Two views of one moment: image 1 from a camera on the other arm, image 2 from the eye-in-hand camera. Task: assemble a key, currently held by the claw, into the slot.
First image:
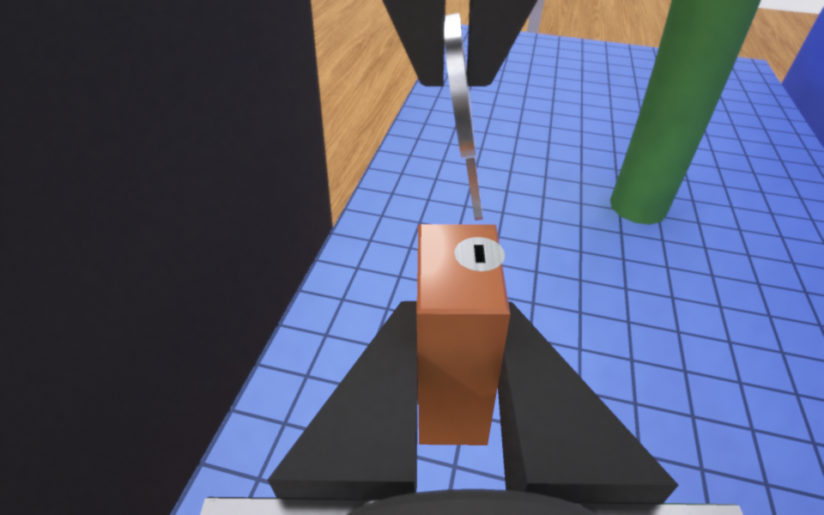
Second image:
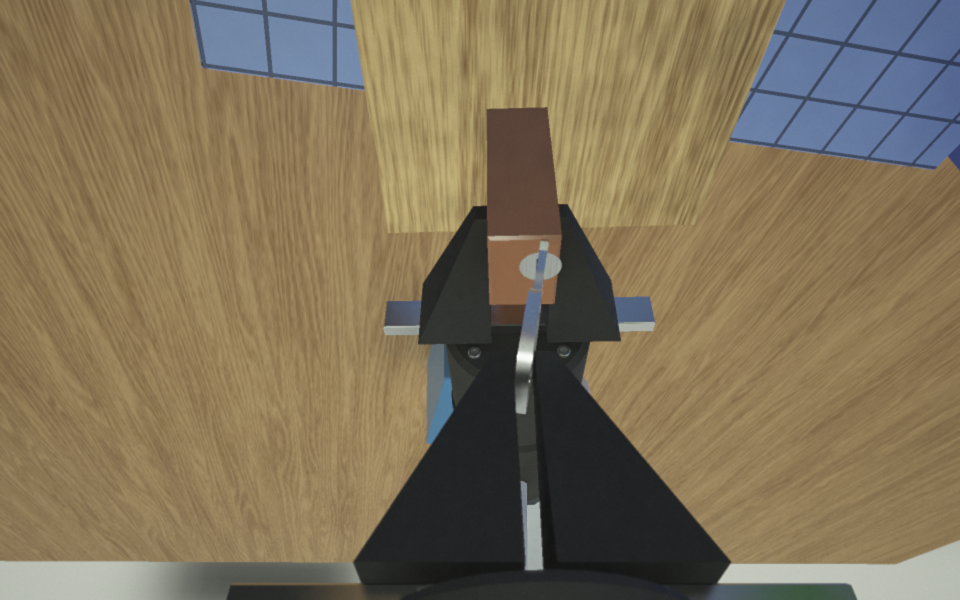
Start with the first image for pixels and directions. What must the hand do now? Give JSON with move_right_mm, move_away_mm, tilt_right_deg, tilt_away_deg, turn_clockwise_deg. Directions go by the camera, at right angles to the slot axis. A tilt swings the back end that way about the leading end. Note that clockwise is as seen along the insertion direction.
{"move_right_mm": 1.0, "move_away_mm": -12.3, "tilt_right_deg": 10, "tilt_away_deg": 2, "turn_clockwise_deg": -1}
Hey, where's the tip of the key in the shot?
(478, 217)
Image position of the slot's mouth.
(479, 253)
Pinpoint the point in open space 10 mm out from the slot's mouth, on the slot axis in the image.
(482, 222)
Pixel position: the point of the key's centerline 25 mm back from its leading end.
(467, 135)
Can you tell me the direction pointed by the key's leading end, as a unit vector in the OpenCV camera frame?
[0.19, 0.71, 0.67]
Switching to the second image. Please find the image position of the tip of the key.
(545, 241)
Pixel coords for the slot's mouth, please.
(540, 266)
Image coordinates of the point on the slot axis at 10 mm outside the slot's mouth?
(542, 292)
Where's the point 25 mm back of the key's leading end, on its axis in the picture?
(533, 313)
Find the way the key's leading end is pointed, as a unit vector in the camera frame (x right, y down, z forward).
[0.18, -0.78, 0.60]
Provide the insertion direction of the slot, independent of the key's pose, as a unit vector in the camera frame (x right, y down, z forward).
[0.00, -0.79, 0.62]
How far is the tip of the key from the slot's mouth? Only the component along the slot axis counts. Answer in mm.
1.5 mm
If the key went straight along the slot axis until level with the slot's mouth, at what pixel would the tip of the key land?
(544, 237)
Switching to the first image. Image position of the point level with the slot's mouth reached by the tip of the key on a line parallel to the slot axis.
(478, 222)
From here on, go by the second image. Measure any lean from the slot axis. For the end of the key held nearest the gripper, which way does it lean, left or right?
left
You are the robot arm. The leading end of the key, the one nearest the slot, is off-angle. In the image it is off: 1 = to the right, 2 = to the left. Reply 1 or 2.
1
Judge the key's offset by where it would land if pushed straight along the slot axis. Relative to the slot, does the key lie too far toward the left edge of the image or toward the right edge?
It lies too far toward the right edge.
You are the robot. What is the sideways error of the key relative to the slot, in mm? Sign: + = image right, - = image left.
+1.9 mm
